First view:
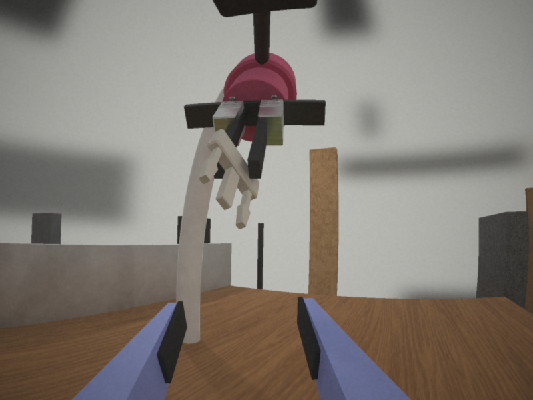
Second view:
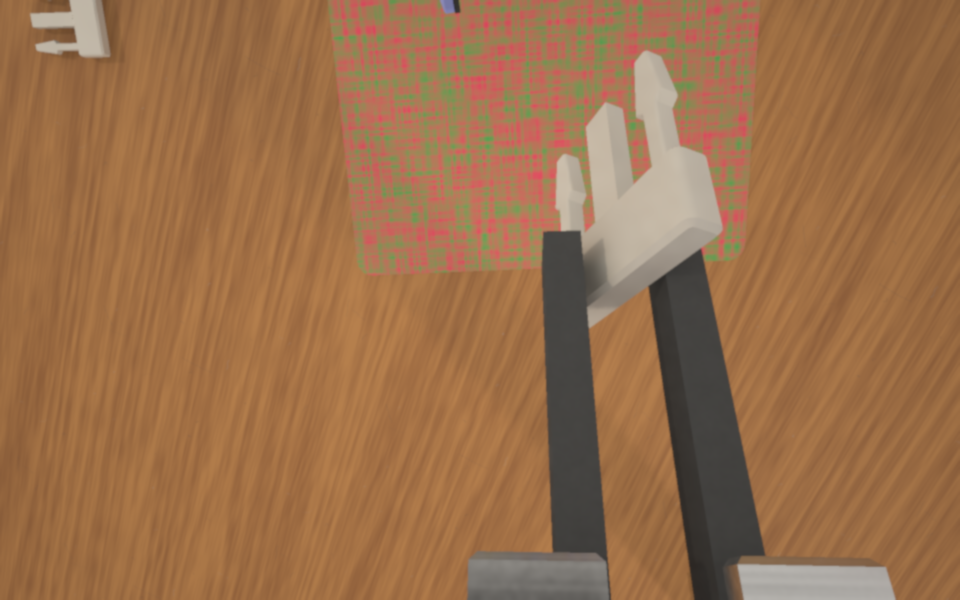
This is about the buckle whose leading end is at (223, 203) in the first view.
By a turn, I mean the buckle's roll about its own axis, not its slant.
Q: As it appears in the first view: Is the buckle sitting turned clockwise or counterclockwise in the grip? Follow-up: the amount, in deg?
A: 27° counterclockwise
